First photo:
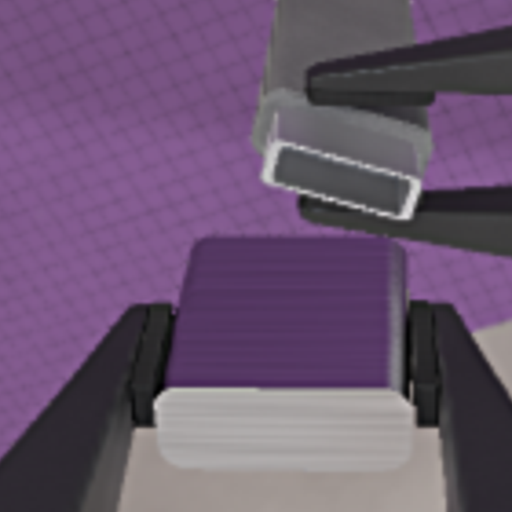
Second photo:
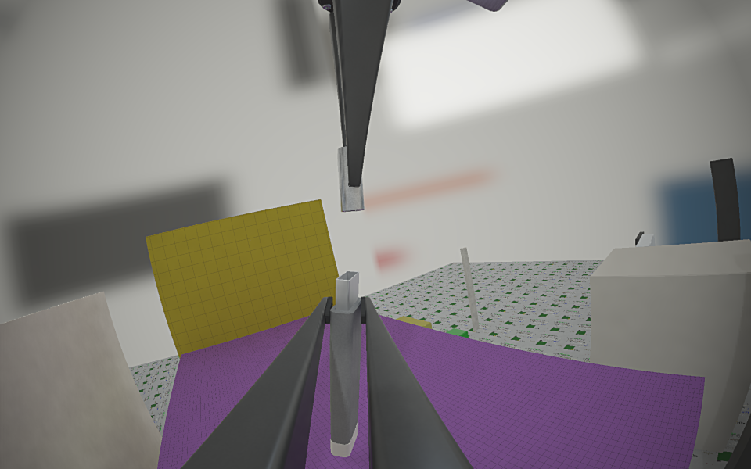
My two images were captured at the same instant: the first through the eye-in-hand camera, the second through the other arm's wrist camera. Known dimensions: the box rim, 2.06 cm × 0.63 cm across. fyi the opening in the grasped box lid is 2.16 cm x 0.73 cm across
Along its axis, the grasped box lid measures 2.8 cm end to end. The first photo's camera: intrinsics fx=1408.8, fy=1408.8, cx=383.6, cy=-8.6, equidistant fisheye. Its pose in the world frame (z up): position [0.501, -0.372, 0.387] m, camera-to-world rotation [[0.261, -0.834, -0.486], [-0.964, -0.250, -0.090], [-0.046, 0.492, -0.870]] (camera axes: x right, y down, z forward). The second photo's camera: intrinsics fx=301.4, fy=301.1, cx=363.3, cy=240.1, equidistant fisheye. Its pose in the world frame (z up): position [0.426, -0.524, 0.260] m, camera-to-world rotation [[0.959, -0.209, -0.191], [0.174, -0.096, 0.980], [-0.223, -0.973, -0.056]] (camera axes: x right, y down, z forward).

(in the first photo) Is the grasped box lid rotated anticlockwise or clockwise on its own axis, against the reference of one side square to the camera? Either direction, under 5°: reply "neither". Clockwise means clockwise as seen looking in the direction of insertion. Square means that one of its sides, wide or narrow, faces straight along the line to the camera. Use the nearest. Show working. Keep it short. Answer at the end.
Across its leading end, its midline runs from (190, 272) to (407, 273)
Square to the camera, that would run from (190, 261) to (406, 284)
So it's rolled about 7° anticlockwise
Answer: Anticlockwise
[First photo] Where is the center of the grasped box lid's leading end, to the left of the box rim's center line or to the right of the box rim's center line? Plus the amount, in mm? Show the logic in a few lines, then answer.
Leading end at (298, 273), box rim at (341, 180)
Gap along the axis ≈ 29.7 mm
Pushed straight on, it lands at (305, 174)
Its miss has a component of 36.0 px to the left
Scale that way ≈ 7.58 px/mm
Offset = 36.0 / 7.58 = 4.7 mm
Answer: Left, 4.7 mm
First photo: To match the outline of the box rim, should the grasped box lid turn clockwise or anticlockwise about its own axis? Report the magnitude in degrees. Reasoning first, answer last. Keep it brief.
Across its leading end, its midline runs from (190, 272) to (407, 273)
Matched to the box rim, that would run from (193, 245) to (402, 300)
So it's rolled about 17° anticlockwise
Answer: Clockwise, 17°
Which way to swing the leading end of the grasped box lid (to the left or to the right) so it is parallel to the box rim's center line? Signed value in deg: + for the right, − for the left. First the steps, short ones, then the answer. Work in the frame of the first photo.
Leading end at (298, 273)
20 mm back along its center line: (288, 379)
If it were straight, that would be at (292, 361)
The difference has a component of 4.0 px to the left
At about 10.04 px/mm, that's 4.0 / 10.04 = 0.4 mm
Its rear end leans asin(0.4 / 20) = 1° that way, so its leading end points to the right
Answer: -1
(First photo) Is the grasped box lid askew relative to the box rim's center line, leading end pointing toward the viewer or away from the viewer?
Toward
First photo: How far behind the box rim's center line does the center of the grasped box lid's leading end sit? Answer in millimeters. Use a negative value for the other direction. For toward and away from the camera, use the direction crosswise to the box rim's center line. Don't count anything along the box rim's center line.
-0.7
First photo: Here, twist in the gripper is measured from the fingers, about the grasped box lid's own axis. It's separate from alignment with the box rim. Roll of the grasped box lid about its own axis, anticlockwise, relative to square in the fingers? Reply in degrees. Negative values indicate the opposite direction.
0
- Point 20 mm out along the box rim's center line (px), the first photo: (341, 244)
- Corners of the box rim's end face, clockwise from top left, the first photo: (272, 138), (423, 180), (409, 221), (260, 181)
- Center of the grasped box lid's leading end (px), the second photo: (351, 211)
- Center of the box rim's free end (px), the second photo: (348, 275)
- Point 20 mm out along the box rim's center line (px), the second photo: (349, 232)
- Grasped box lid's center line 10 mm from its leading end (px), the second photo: (350, 190)
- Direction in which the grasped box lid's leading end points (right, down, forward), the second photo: [0.07, 0.99, 0.09]
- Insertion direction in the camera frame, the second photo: [-0.04, 0.99, 0.10]
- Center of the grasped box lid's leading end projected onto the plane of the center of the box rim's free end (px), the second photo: (349, 273)
